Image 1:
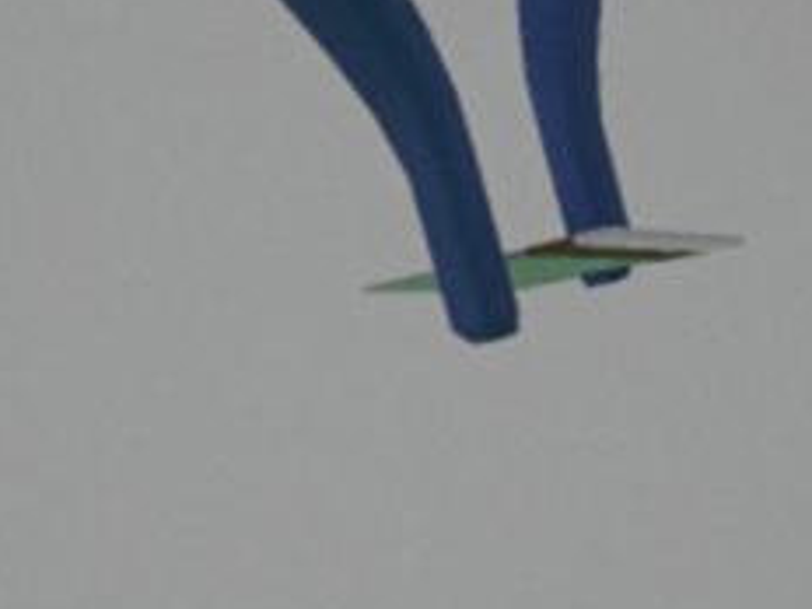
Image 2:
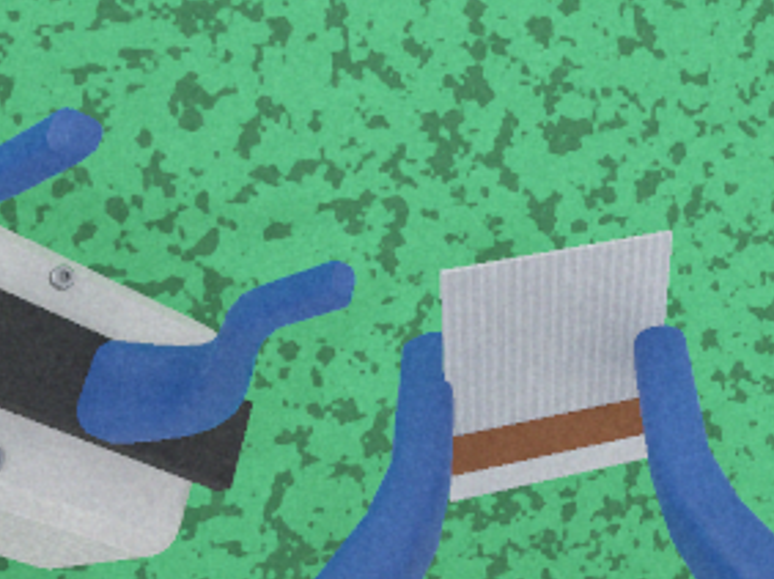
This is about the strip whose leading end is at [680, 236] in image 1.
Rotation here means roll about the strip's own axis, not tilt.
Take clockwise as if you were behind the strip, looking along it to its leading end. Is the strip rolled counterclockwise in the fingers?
yes
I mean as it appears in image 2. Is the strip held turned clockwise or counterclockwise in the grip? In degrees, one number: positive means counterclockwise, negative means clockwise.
+15
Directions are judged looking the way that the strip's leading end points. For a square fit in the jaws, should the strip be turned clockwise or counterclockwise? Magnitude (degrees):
15 degrees clockwise
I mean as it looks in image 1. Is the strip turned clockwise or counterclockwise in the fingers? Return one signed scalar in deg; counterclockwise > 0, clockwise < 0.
-15
